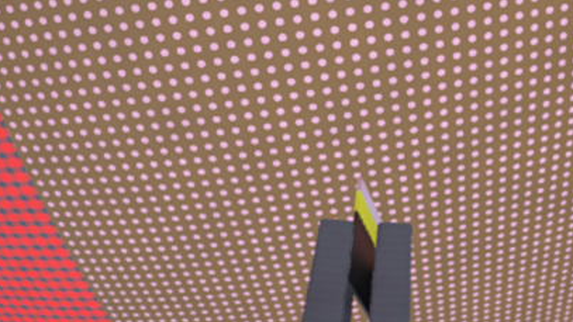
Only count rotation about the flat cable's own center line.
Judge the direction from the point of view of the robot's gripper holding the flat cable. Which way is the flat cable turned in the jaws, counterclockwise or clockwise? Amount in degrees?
Counterclockwise, 18°
